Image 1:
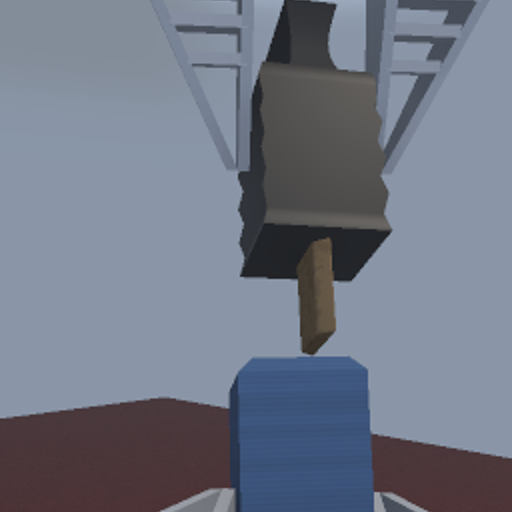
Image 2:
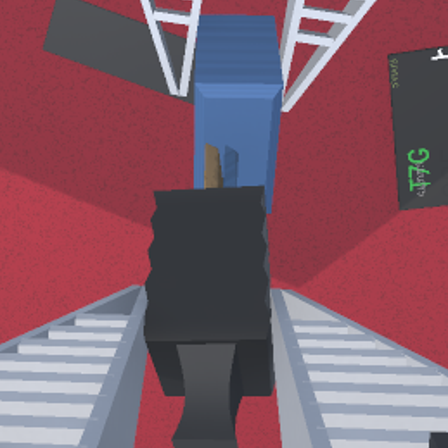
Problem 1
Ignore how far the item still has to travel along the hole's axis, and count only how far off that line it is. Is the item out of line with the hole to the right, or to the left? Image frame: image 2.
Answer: left

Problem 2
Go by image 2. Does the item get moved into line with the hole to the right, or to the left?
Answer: right

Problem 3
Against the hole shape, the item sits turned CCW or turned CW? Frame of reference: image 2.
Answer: CCW

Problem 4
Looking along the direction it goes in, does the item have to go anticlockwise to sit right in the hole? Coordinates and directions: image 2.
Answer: No

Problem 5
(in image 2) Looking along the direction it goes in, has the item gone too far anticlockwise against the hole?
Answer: Yes

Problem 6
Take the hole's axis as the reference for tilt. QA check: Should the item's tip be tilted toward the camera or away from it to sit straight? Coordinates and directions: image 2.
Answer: The tip should be tilted 8.7° away from the camera.

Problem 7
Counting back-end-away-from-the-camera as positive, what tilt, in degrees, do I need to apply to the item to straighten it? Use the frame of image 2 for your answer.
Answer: -8.7 degrees

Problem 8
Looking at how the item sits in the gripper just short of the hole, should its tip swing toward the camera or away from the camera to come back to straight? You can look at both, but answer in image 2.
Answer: Its tip should swing 8.7° away from the camera.

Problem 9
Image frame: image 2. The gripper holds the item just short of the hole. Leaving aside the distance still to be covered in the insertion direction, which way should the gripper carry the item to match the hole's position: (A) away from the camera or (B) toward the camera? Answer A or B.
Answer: A
